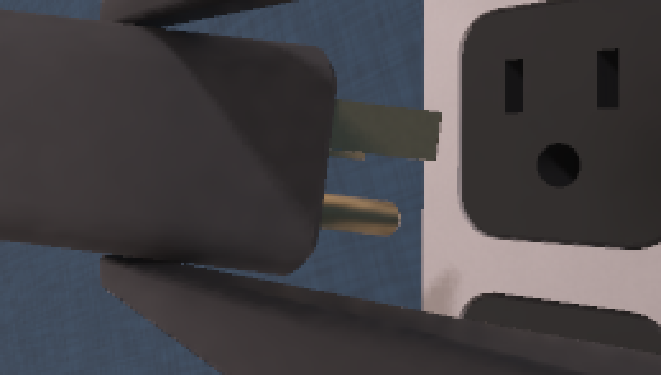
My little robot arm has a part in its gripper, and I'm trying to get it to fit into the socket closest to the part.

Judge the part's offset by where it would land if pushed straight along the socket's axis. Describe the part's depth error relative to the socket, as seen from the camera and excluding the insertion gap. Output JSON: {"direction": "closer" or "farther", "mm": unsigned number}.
{"direction": "farther", "mm": 1.2}
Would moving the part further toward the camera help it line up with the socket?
Yes
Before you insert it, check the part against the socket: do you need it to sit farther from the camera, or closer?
Closer
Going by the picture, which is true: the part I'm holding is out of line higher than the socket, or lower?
lower
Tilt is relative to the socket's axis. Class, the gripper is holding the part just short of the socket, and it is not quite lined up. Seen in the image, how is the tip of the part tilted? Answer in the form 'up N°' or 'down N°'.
down 6°
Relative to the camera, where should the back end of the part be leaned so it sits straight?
Toward the camera
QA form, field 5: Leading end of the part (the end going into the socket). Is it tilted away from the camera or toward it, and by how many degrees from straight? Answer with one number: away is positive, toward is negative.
-5°
